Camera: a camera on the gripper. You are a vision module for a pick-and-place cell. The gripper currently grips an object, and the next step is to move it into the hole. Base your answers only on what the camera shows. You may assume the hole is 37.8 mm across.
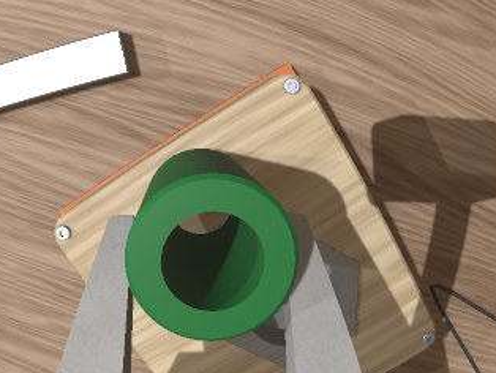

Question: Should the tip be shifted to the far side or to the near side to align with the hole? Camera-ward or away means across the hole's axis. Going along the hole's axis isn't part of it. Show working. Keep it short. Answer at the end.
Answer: Tip at (200,202), hole at (291,303)
Gap along the axis ≈ 8.0 mm
Pushed straight in, it lands at (201,197)
Its miss has a component of 119.7 px to the near side
Scale that way ≈ 2.57 px/mm
Offset = 119.7 / 2.57 = 46.6 mm
So: far side
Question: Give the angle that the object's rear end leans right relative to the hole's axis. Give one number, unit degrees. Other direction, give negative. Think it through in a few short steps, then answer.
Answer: Tip at (200,202)
50 mm back along its center line: (207,237)
If it were straight, that would be at (193,247)
The difference has a component of 15.8 px right
At about 3.97 px/mm, that's 15.8 / 3.97 = 4.0 mm
Its rear end leans asin(4.0 / 50) = 5° that way, so its tip points left
So: +5
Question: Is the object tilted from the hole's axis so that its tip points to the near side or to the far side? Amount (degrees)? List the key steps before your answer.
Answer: Tip at (200,202)
50 mm back along its center line: (207,237)
If it were straight, that would be at (193,247)
The difference has a component of 6.5 px to the near side
At about 3.82 px/mm, that's 6.5 / 3.82 = 1.7 mm
Its rear end leans asin(1.7 / 50) = 2° that way, so its tip points to the far side
So: 2 degrees to the far side
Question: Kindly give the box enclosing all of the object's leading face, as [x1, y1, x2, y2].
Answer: [146, 148, 254, 254]
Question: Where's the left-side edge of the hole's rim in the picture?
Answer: (243,311)
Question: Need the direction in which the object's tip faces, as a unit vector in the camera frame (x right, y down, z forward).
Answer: [0.00, -0.22, 0.98]
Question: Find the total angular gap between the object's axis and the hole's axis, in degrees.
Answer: 5
